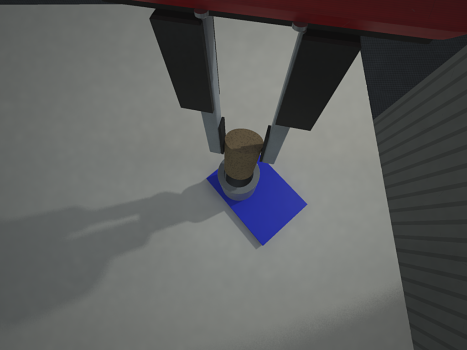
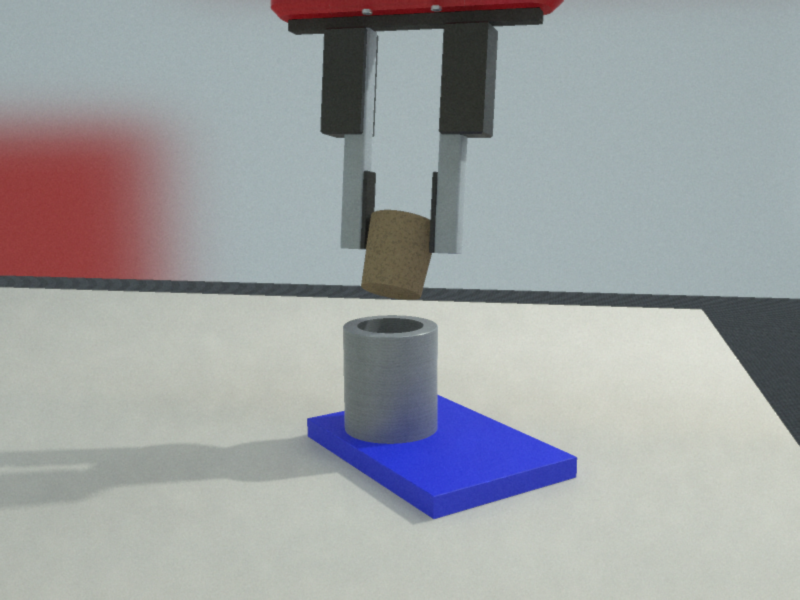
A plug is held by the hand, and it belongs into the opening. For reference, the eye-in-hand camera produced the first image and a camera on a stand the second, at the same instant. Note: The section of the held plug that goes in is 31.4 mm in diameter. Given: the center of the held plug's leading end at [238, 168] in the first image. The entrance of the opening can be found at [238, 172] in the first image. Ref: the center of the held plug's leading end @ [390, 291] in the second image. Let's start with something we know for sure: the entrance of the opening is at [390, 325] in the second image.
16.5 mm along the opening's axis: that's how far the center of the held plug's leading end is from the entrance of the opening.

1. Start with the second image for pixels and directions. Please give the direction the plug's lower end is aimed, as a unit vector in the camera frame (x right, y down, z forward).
[-0.19, 0.96, -0.20]
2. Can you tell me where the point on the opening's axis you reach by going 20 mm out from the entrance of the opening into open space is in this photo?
[390, 284]
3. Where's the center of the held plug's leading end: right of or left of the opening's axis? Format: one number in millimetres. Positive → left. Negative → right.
0
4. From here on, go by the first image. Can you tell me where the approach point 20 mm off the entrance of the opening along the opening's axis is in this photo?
[238, 167]
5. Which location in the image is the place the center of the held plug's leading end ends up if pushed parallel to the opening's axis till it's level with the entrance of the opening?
[238, 172]
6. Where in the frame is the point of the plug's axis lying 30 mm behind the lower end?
[243, 145]
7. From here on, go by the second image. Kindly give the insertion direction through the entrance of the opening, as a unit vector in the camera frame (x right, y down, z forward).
[0.01, 0.98, 0.20]
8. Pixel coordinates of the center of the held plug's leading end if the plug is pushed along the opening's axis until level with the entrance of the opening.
[391, 325]
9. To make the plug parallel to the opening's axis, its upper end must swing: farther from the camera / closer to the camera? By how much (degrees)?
closer, 23°
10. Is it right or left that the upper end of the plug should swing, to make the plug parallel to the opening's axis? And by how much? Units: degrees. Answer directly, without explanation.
left, 11°
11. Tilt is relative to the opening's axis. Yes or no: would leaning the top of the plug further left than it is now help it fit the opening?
yes
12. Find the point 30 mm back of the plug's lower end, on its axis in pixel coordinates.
[402, 232]
